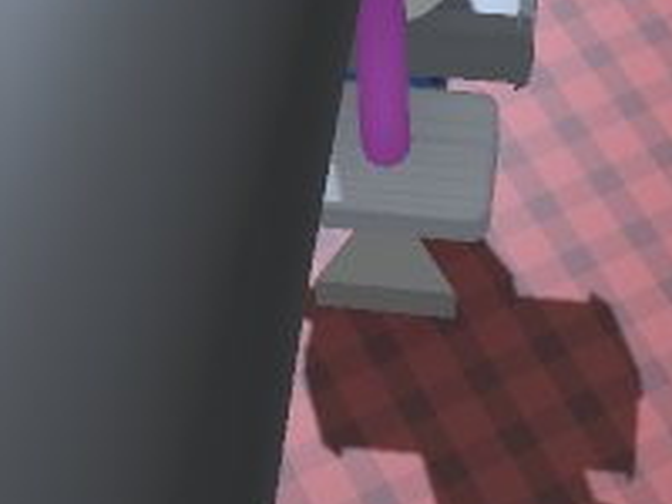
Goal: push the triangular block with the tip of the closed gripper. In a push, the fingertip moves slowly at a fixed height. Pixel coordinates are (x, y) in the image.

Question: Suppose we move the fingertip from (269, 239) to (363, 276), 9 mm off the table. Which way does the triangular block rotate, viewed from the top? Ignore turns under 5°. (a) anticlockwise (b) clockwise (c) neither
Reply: a
